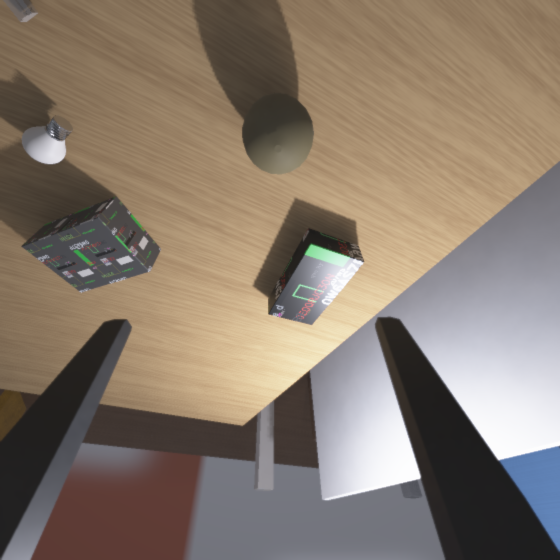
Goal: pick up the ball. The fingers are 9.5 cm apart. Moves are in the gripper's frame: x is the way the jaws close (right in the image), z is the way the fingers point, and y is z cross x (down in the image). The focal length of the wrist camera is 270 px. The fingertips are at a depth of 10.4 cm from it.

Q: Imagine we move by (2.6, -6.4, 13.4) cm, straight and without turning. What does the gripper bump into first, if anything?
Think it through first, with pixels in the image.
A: Path of the gripper's tip: (253, 321) to (305, 65)
Height above the table: 19.8 cm to 6.4 cm
Nothing is in the way.
Answer: Nothing
